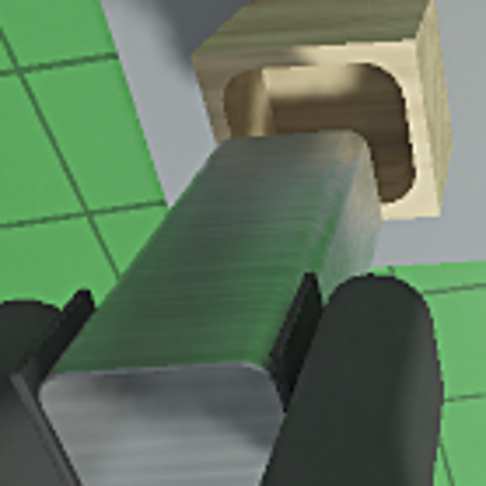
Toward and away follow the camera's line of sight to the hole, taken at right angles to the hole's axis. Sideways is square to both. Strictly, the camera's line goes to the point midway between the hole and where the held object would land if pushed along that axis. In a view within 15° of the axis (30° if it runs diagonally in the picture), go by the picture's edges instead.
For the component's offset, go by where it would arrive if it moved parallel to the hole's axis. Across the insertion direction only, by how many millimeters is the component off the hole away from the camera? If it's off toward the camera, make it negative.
+5 mm

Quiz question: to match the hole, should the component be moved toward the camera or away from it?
Toward it

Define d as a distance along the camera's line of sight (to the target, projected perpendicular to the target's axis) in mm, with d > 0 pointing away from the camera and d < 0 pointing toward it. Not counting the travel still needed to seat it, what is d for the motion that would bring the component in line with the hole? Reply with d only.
-5
